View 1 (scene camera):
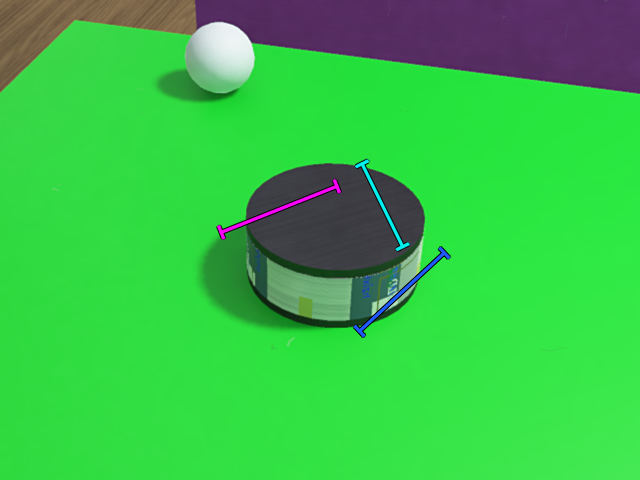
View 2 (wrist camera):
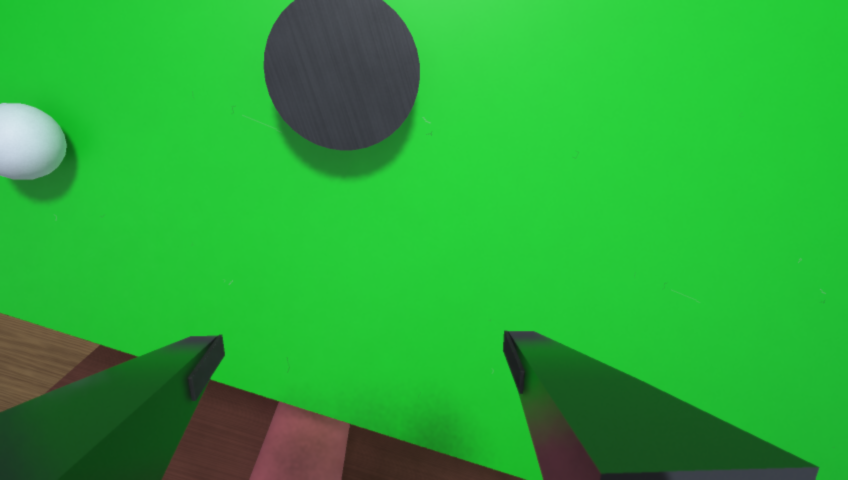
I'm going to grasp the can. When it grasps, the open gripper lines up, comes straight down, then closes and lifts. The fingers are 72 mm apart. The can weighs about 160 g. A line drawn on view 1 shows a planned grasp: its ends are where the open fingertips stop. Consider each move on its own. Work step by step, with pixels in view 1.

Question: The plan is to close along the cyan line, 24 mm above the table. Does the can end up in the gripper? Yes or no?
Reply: Open fingertips: (362, 163) and (402, 246)
Way in: a finger hits the can at (399, 230).
Answer: No

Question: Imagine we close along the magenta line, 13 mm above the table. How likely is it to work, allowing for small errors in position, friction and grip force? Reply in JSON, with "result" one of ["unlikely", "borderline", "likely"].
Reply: Open fingertips: (221, 232) and (336, 186)
Way in: clear.
The fingers overlap it by 22 mm from their tips.
They only catch its edge, so the first finger pushes it aside.
Answer: {"result": "unlikely"}
